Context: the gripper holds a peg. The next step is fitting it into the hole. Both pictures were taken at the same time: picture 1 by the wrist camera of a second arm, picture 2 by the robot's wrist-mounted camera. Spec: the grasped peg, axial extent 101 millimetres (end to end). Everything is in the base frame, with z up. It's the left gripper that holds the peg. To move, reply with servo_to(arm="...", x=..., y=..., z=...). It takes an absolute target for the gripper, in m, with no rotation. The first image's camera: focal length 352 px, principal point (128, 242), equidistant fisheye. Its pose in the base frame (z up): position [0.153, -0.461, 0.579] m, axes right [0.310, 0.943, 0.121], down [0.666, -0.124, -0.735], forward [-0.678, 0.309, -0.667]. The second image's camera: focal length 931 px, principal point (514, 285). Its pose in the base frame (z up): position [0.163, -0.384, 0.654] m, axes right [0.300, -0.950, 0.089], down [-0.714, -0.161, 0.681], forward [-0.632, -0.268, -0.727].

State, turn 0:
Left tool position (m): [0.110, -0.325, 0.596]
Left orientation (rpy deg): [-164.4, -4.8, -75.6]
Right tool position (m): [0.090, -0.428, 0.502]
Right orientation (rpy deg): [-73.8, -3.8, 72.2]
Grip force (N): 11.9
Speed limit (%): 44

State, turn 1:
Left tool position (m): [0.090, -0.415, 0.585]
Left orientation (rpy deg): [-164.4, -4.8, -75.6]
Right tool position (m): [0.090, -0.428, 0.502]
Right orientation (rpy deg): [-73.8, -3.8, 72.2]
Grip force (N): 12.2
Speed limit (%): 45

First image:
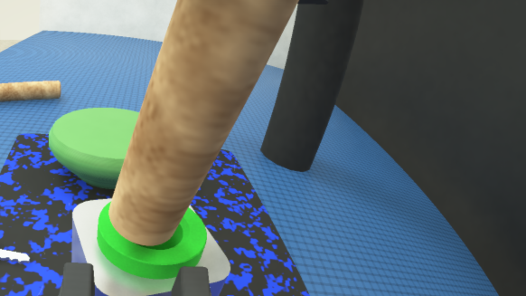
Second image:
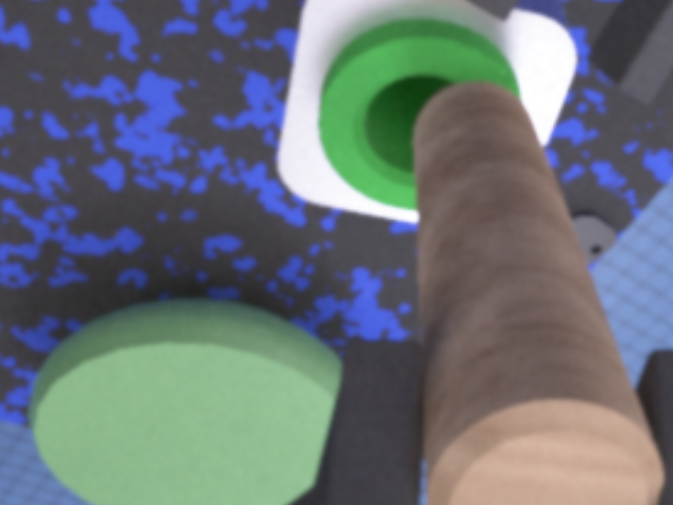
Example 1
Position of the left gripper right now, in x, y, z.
[0.090, -0.415, 0.585]

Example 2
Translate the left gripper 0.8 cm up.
servo_to(arm="left", x=0.090, y=-0.415, z=0.593)
